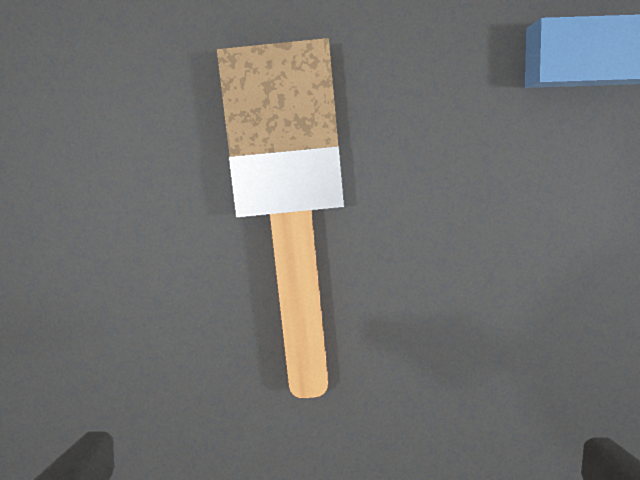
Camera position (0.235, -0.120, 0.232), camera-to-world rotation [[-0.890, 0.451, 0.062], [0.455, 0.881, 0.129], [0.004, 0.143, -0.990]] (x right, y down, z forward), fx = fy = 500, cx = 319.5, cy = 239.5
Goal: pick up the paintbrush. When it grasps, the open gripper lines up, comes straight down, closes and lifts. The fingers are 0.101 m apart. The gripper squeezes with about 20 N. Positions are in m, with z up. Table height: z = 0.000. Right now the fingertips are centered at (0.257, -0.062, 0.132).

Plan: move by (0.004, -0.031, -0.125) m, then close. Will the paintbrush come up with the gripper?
Yes.

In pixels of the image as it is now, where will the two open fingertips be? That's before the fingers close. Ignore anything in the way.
(183, 245) and (404, 248)

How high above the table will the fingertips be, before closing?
0.006 m
